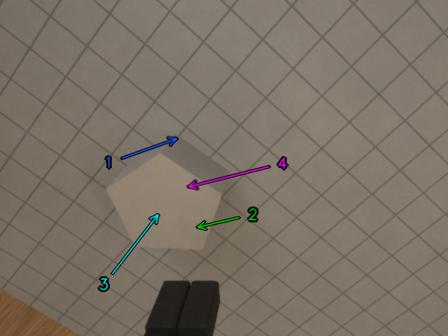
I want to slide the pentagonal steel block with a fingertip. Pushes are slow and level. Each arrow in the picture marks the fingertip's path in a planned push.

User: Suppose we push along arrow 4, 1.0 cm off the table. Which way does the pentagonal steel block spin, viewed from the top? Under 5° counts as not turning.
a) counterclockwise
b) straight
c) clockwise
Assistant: b
